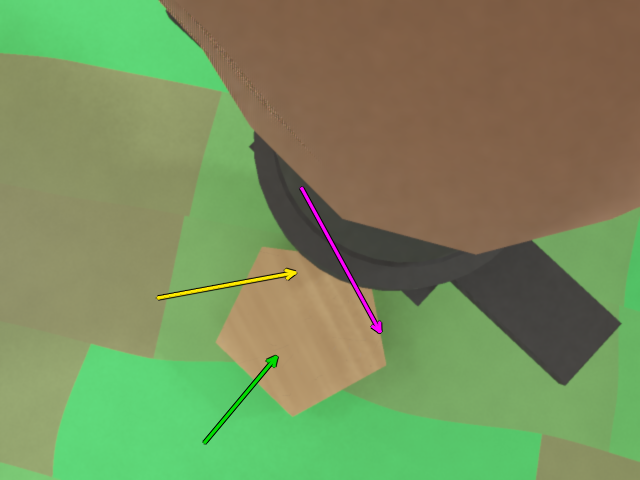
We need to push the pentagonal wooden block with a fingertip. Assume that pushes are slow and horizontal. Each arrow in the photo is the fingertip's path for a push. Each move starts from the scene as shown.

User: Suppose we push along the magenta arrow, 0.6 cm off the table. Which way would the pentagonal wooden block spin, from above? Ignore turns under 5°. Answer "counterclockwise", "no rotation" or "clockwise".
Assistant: clockwise

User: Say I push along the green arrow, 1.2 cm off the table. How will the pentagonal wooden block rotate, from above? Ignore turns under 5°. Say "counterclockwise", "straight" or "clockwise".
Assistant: straight
